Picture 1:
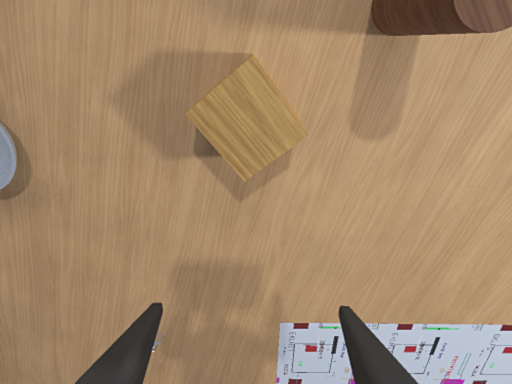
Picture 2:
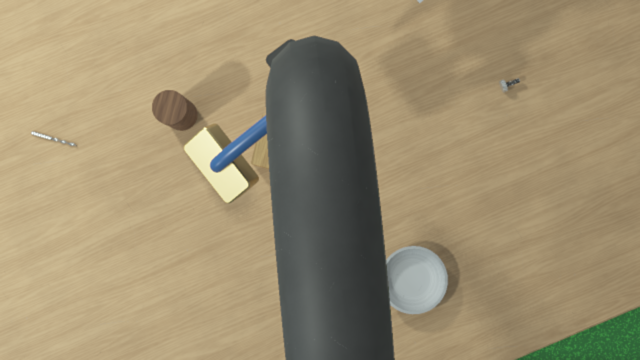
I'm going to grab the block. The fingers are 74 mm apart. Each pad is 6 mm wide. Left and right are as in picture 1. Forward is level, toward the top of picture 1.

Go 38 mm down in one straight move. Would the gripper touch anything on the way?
No.
